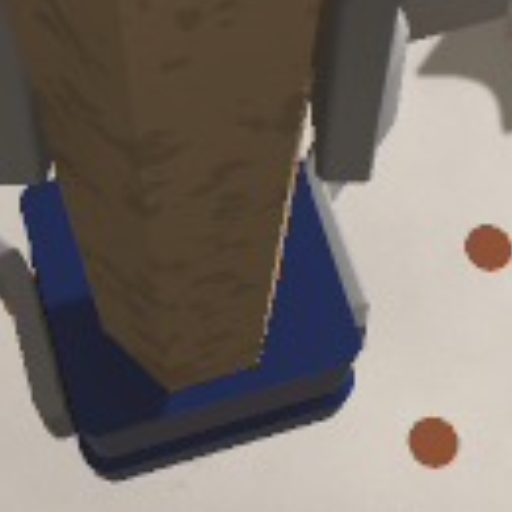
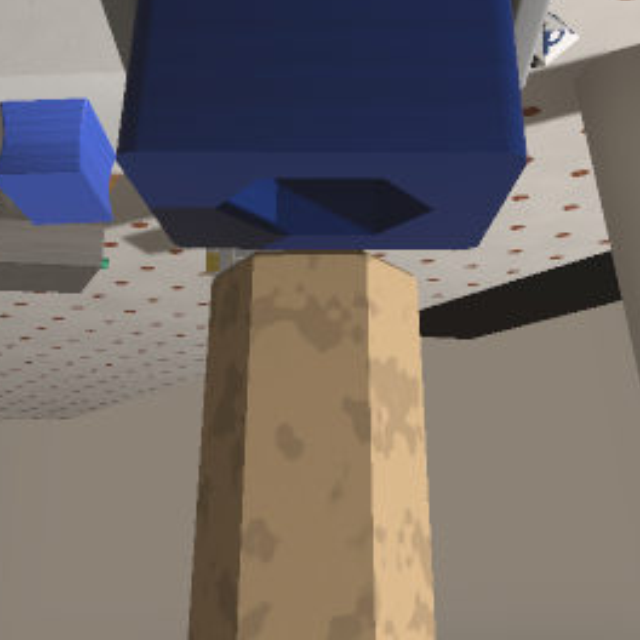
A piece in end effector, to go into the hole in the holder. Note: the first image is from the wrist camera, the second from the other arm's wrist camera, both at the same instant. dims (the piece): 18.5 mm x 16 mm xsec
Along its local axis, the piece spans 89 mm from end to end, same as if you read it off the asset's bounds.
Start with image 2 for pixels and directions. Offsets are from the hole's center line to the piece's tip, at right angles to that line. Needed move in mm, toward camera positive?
4.6 mm

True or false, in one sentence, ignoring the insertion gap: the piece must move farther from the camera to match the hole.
False, it must not move farther from the camera.

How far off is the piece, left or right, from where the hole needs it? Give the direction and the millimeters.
0.8 mm left

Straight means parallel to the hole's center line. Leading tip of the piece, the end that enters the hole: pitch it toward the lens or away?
Toward the lens

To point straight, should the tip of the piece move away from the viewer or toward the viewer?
toward

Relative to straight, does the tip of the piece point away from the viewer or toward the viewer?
away
